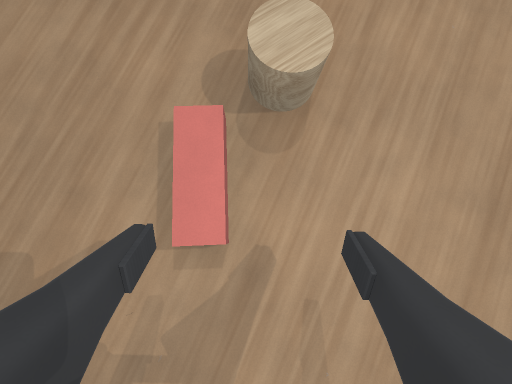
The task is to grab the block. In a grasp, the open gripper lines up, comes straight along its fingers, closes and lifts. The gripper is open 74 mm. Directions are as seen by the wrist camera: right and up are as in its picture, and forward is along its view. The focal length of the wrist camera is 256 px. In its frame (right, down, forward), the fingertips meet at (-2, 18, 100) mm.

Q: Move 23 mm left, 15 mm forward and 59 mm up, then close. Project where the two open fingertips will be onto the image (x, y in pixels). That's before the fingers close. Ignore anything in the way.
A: (116, 98) and (281, 105)

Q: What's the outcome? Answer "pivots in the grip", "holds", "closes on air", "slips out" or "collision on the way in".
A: closes on air
